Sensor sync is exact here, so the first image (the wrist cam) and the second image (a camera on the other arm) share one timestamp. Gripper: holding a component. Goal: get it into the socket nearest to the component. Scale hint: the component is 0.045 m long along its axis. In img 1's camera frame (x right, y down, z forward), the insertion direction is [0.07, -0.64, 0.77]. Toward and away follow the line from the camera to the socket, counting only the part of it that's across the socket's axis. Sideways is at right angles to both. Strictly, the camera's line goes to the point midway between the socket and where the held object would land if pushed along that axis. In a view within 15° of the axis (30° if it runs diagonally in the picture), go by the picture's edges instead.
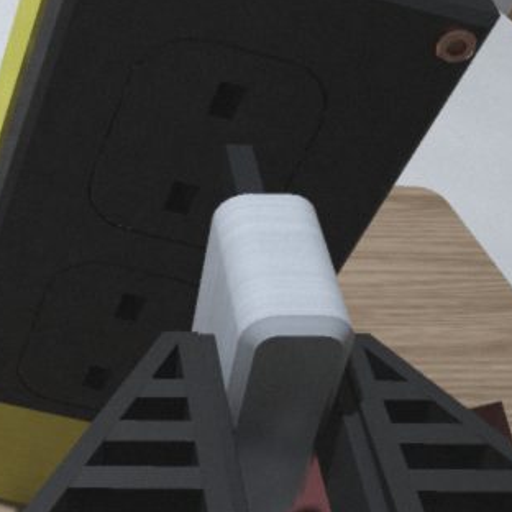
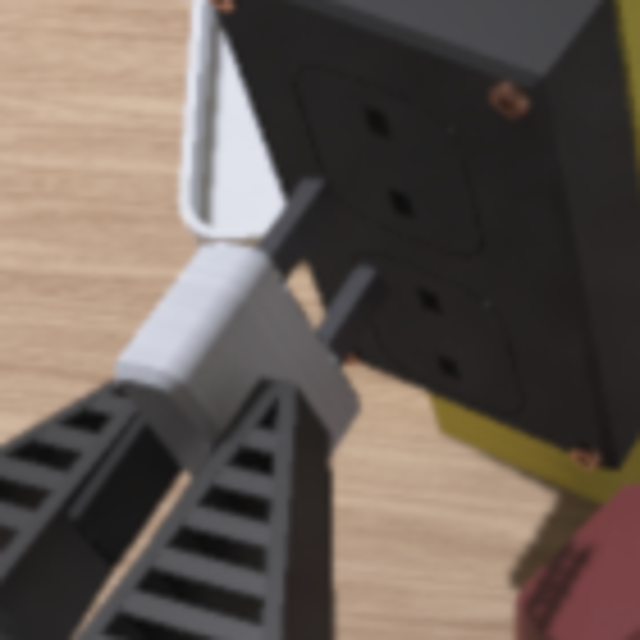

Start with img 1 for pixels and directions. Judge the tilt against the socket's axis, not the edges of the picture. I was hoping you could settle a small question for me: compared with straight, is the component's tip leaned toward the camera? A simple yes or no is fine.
Yes

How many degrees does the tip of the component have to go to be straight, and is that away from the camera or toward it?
2°, away from the camera

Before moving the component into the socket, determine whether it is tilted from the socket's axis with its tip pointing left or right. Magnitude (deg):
left, 3 deg

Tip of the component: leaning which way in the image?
Left

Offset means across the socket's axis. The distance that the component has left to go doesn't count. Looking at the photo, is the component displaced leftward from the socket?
No
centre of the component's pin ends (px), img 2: [349, 235]
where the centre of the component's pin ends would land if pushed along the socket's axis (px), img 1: [217, 154]
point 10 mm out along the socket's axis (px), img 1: [207, 187]
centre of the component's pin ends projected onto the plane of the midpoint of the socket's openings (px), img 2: [402, 169]
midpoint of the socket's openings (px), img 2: [389, 164]

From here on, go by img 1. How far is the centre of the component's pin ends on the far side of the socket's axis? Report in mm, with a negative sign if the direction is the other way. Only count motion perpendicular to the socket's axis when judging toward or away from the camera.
1

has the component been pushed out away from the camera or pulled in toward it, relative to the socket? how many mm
pushed out away from the camera, 1 mm
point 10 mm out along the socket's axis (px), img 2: [356, 206]
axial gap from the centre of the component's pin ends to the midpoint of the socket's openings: 16 mm
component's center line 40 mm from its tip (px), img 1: [268, 405]
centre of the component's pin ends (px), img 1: [224, 211]
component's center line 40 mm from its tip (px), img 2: [215, 432]

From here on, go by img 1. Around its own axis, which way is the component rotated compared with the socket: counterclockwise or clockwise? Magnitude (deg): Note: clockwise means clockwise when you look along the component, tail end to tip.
counterclockwise, 13 deg

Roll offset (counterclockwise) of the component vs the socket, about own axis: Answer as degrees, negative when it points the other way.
13
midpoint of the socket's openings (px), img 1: [202, 151]

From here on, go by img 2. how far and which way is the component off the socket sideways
2 mm right

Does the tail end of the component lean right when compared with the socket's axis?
yes
